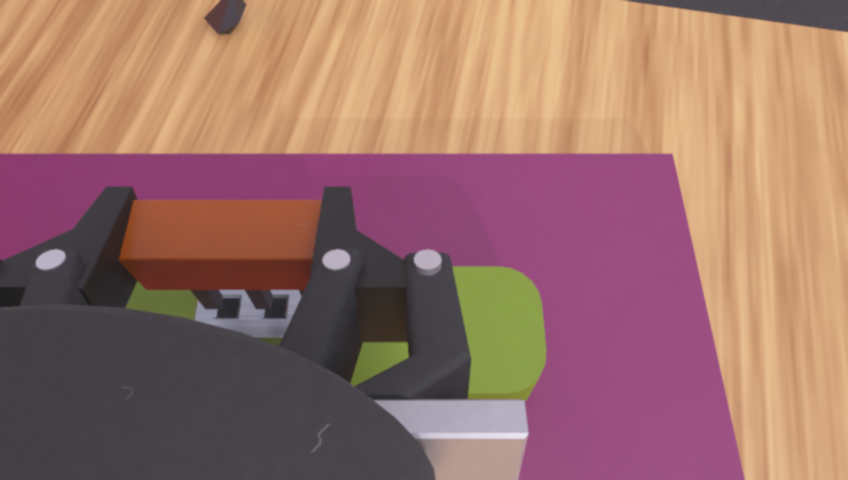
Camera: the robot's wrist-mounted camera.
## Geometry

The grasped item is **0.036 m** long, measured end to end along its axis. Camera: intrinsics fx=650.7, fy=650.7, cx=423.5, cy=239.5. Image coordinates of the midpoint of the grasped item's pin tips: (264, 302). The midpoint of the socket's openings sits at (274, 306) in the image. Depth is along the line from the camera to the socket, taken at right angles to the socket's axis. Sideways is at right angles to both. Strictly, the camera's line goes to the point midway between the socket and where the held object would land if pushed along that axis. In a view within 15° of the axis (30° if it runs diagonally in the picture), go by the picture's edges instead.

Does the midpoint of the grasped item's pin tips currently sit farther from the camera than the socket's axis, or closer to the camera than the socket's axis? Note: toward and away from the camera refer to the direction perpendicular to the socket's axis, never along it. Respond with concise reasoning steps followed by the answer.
Leading end at (264, 302), socket at (274, 306)
Gap along the axis ≈ 9.4 mm
Pushed straight in, it lands at (272, 317)
Its miss has a component of 8.4 px closer to the camera
Scale that way ≈ 3.59 px/mm
Offset = 8.4 / 3.59 = 2.3 mm
Final answer: closer

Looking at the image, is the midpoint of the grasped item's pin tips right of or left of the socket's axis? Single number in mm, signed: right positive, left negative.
-1.7

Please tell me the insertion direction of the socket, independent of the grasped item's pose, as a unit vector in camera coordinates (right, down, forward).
[0.00, 0.47, 0.88]

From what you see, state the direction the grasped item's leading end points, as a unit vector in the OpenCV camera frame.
[0.00, 0.47, 0.88]

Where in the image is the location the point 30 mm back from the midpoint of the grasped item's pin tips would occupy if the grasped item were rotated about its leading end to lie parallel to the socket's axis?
(231, 243)

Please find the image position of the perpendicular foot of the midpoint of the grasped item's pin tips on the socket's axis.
(267, 291)

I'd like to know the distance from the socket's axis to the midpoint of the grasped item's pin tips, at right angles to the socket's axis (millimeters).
2.9 mm
